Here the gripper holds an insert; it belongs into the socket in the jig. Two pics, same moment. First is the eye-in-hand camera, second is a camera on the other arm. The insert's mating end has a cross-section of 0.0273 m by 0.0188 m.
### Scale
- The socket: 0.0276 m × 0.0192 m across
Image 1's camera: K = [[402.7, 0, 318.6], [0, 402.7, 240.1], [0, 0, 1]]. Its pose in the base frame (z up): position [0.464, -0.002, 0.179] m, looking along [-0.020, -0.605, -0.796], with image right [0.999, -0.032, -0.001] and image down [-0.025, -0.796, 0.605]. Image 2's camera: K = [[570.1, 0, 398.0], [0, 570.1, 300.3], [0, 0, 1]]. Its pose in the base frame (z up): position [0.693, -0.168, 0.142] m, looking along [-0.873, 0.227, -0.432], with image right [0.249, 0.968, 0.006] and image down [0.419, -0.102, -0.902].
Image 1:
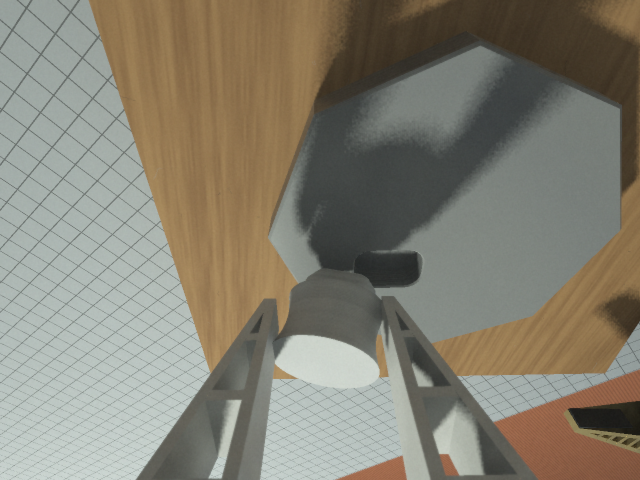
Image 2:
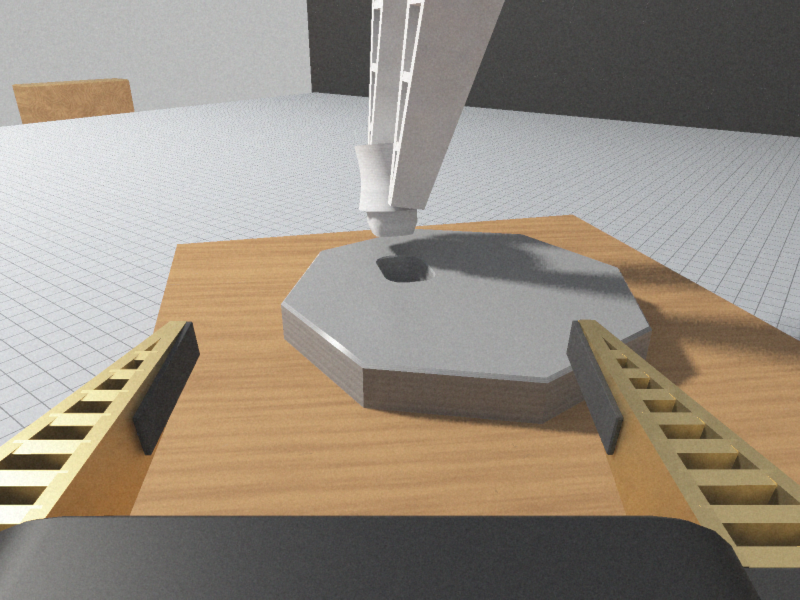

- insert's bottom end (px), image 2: [392, 233]
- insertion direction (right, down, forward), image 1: [0.00, -0.61, 0.80]
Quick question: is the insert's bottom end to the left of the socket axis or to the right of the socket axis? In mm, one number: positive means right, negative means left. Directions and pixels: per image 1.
-19
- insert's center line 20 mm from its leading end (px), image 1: [332, 324]
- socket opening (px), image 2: [404, 267]
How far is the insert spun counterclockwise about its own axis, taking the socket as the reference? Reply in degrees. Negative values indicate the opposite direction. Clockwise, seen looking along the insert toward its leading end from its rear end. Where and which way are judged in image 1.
-3
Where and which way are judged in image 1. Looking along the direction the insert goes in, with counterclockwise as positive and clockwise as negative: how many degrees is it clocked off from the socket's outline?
-3°
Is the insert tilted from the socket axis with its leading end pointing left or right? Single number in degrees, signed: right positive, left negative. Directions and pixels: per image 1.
+12
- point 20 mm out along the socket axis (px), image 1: [395, 305]
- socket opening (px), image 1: [388, 269]
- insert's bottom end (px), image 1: [341, 285]
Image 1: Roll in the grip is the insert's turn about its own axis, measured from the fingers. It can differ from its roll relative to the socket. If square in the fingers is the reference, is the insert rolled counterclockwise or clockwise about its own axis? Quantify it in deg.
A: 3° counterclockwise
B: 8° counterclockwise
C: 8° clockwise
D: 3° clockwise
D
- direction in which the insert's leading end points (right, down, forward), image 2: [0.06, 0.97, 0.24]
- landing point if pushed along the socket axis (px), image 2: [392, 251]
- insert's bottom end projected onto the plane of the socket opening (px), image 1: [340, 271]
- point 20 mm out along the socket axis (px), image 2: [405, 219]
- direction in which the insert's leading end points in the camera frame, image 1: [0.21, -0.61, 0.77]
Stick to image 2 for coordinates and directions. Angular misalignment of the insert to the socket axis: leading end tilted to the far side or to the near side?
near side
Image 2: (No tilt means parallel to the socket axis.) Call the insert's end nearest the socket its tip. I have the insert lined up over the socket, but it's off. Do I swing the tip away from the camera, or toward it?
Away from the camera.
